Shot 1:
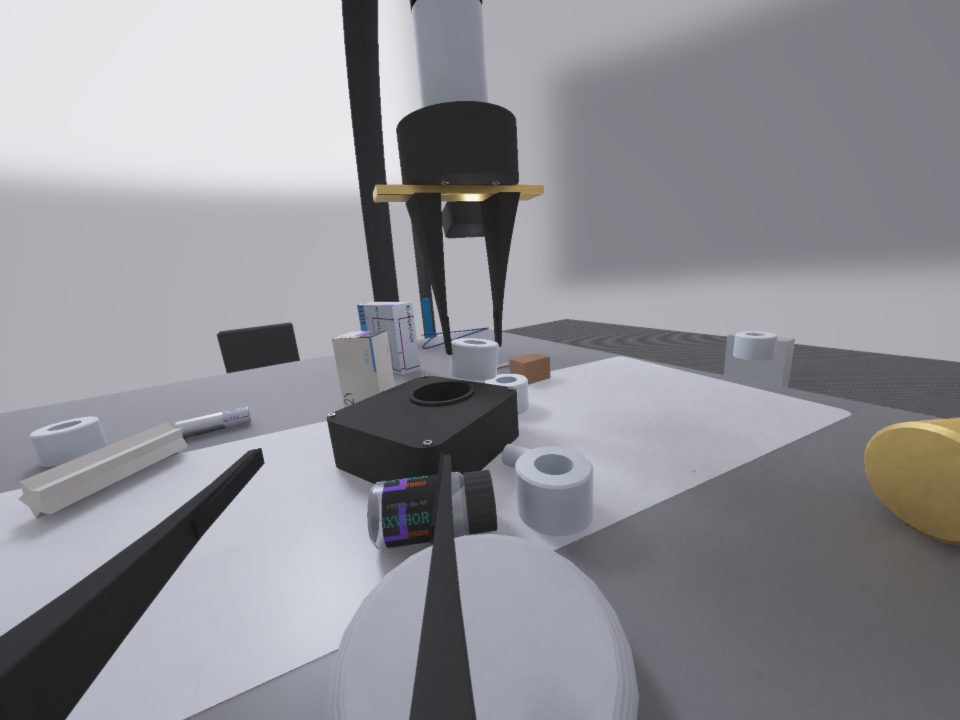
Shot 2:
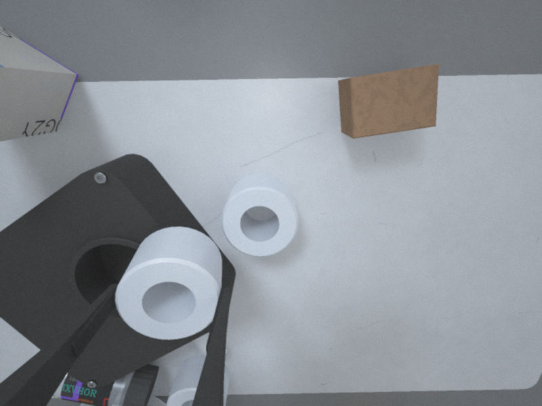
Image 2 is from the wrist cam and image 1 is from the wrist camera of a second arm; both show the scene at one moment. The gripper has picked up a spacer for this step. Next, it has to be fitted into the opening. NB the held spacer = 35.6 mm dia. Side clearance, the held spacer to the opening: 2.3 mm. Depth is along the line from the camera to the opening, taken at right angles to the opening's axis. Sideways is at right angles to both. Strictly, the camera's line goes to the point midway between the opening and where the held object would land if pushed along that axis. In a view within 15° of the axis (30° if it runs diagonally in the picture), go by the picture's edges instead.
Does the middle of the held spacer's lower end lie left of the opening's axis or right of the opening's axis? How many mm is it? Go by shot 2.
right, 16.4 mm
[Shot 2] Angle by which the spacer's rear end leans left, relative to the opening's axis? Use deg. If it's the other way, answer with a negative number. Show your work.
Leading end at (179, 264)
20 mm back along its center line: (171, 294)
If it were straight, that would be at (163, 294)
The difference has a component of 7.0 px right
At about 2.78 px/mm, that's 7.0 / 2.78 = 2.5 mm
Its rear end leans asin(2.5 / 20) = 7° that way, so its leading end points left
Answer: -7
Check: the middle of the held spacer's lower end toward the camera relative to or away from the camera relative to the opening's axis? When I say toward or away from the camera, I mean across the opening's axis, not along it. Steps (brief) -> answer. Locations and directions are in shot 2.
Shot 2: leading end at (179, 264), opening at (120, 283)
Shot 1: leading end at (473, 374), opening at (441, 390)
Let g be the gap along the axis, d the offset away from shot 2's camera, and s the offset to the right in shot 2
s ≈ 16.4 mm
In shot 2 it looks -17.9 mm out along the axis: 0.69 g + 0.72 d - 0.06 s = -17.9
In shot 1 it looks 9.9 mm out along the axis: 0.95 g - 0.3 d - 0.11 s = 9.9
Solving: g = 3.8 mm, d = -27.1 mm
Answer: toward
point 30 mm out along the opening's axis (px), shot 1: (437, 348)
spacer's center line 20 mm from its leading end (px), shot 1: (474, 348)
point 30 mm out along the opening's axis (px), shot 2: (79, 334)
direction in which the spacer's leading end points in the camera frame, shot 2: [-0.15, -0.38, 0.91]
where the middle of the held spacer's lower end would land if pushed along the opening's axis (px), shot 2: (182, 259)
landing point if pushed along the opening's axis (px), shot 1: (473, 378)
